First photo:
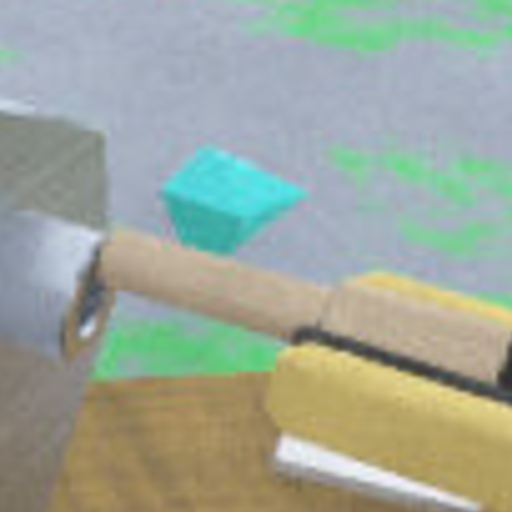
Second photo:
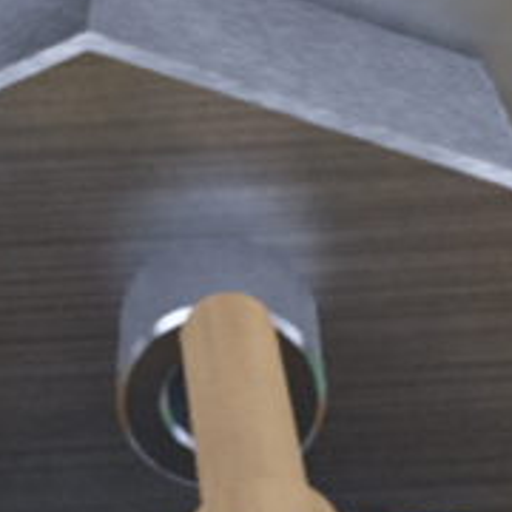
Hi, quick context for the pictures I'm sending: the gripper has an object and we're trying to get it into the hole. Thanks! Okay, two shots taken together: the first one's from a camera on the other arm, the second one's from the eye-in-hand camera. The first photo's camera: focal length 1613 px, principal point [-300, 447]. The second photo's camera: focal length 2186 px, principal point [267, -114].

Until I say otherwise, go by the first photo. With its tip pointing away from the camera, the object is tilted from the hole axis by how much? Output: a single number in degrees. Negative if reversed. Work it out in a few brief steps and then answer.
Tip at [107, 254]
20 mm back along its center line: [363, 332]
If it were straight, that would be at [360, 332]
The difference has a component of 3.5 px away from the camera
At about 2.6 px/mm, that's 3.5 / 2.6 = 1.3 mm
Its back end leans asin(1.3 / 20) = 4° that way, so its tip points towards the camera
Answer: -4
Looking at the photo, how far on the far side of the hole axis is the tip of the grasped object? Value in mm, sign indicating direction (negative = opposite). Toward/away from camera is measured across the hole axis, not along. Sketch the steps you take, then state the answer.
The first photo: tip at [107, 254], hole at [94, 300]
The second photo: tip at [227, 331], hole at [221, 400]
Let g be the gap along the axis, d the offset away from the first photo's camera, and s the offset downward in the first photo
s ≈ -3.7 mm
In the first photo it looks -0.3 mm out along the axis: 0.95 g + 0.32 d = -0.3
In the second photo it looks 0.4 mm across the axis (right is positive): 0.88 d - 0.47 s = 0.4
Solving: g = 0.2 mm, d = -1.5 mm
Answer: -1.5
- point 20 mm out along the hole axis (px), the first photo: [342, 381]
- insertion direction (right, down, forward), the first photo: [-0.80, -0.34, 0.50]
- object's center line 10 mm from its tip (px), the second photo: [246, 445]
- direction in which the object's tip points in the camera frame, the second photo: [-0.10, -0.32, 0.94]
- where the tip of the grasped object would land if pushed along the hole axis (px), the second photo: [227, 328]
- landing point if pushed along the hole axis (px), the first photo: [104, 253]
